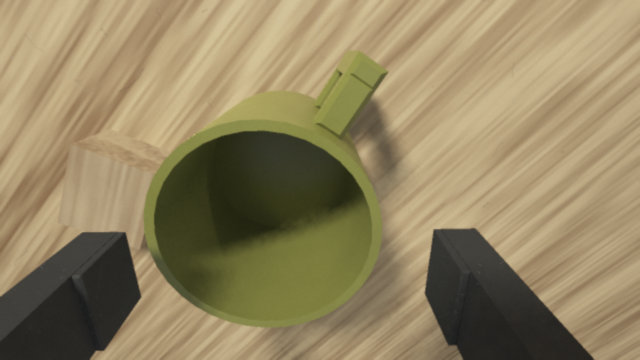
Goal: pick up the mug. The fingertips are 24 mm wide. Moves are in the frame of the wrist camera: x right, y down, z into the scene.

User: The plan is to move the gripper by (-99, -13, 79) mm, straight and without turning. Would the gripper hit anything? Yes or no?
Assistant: Yes
